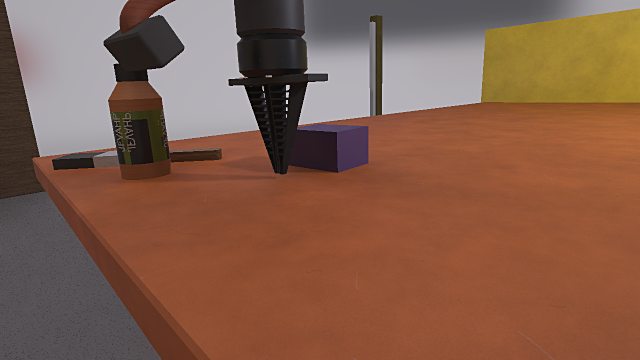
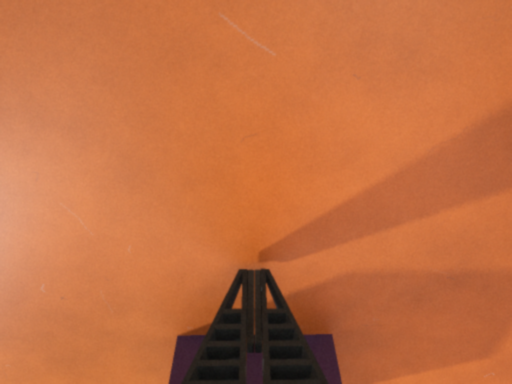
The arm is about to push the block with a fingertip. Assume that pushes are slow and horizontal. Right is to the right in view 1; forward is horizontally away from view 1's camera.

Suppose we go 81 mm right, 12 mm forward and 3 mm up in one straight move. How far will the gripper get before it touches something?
About 50 mm
